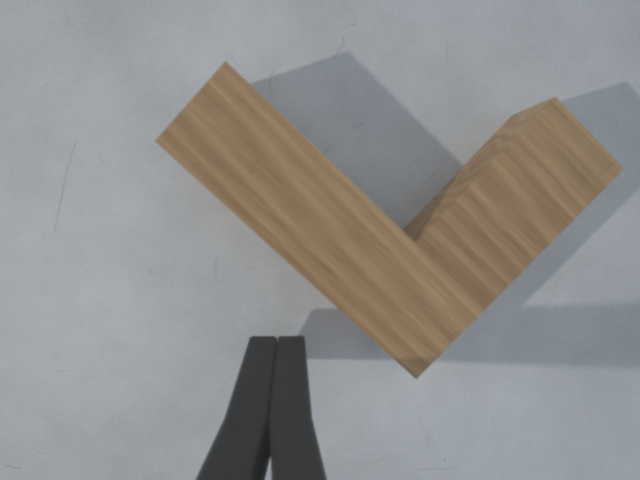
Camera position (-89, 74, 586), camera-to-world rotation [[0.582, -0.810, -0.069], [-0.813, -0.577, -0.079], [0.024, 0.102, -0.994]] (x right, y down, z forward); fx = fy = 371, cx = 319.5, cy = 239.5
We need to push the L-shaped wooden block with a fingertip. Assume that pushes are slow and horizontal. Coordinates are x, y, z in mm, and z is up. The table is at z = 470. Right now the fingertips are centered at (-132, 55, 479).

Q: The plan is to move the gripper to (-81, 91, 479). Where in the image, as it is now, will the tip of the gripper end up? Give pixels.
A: (277, 140)

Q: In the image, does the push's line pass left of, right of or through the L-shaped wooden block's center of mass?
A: Left of it

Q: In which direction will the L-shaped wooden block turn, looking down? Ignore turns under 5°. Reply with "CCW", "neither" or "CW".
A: CW

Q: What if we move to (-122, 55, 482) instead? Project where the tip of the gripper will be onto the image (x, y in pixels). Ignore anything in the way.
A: (297, 332)
